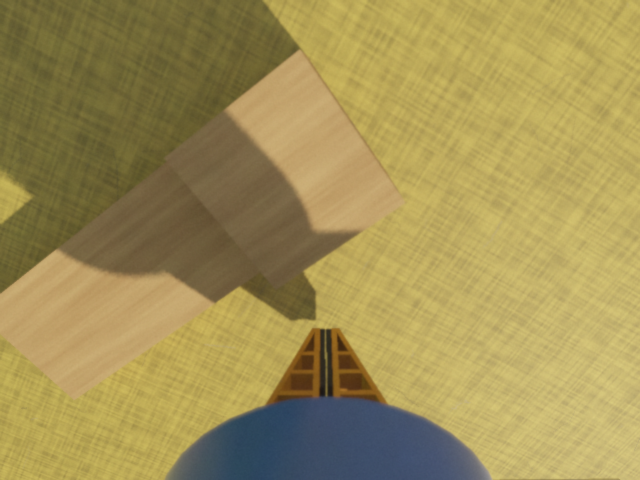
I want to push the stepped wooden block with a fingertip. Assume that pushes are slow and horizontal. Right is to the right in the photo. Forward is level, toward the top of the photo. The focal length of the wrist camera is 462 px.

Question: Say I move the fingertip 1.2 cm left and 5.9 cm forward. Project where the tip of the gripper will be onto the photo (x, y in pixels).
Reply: [287, 175]

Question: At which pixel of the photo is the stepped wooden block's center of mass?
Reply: [211, 222]

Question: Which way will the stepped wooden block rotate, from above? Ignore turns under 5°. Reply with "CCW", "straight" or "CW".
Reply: CCW
